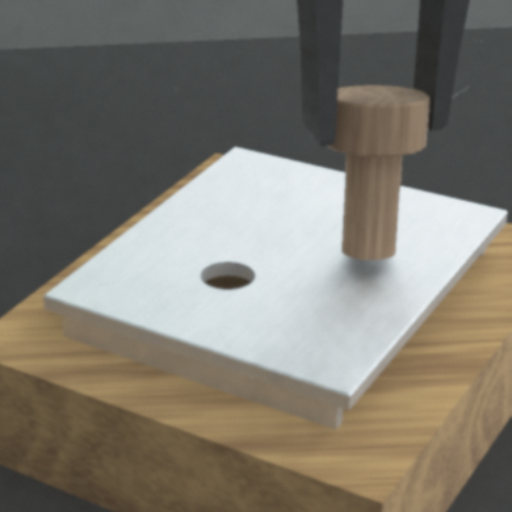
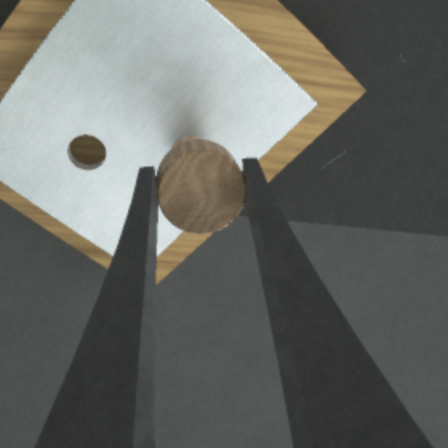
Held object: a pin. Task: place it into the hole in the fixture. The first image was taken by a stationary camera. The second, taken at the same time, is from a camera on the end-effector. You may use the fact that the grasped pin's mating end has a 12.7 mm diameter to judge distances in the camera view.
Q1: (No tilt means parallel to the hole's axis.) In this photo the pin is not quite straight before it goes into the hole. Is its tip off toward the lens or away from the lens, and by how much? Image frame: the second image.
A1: Away from the lens, 11.9°
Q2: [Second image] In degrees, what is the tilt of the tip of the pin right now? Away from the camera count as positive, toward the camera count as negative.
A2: +11.9°
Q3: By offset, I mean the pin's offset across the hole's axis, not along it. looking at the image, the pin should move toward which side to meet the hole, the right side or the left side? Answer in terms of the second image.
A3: the left side
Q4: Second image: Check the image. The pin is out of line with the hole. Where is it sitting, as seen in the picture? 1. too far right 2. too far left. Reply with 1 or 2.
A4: 1
